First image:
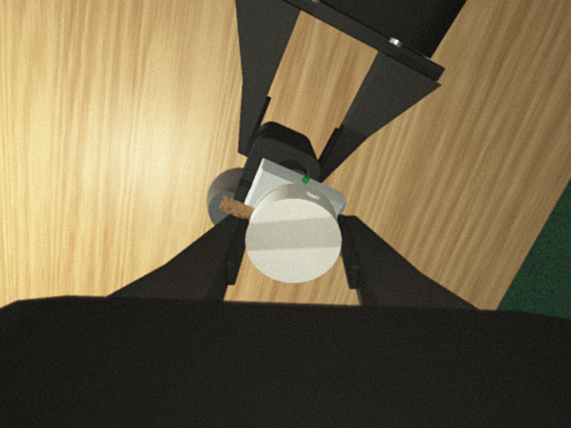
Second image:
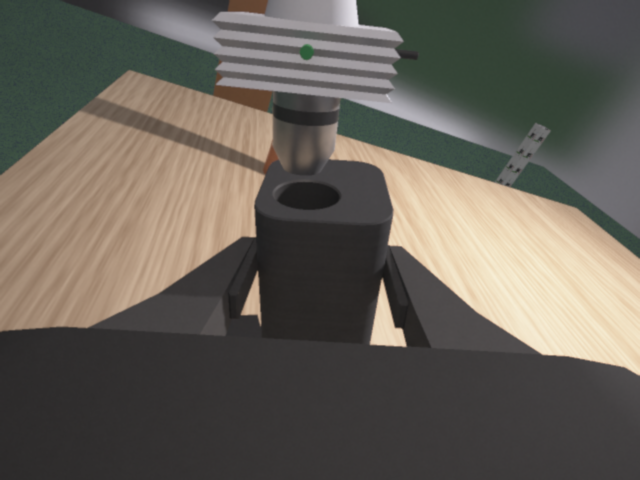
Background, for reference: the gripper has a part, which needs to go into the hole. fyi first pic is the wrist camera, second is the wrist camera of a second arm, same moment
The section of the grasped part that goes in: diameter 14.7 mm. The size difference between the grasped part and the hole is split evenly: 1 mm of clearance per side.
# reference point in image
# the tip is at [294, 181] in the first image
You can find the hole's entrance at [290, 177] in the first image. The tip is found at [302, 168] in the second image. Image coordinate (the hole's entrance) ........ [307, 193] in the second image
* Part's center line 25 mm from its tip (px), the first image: [294, 202]
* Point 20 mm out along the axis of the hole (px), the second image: [309, 113]
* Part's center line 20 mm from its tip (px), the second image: [308, 79]
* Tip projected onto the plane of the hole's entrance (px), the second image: [301, 195]
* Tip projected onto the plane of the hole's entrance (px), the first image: [293, 176]
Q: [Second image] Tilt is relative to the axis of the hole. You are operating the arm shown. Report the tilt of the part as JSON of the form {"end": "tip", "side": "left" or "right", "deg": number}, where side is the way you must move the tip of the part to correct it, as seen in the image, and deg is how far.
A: {"end": "tip", "side": "right", "deg": 2}
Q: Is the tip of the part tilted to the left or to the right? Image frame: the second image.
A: The tip is tilted to the left.
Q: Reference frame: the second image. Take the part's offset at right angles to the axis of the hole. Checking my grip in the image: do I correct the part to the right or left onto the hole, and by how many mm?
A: Right, 1.4 mm
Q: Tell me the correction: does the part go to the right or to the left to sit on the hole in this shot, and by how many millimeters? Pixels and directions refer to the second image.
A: To the right, 1.4 millimeters
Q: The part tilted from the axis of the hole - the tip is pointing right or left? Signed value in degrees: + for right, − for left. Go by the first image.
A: +2
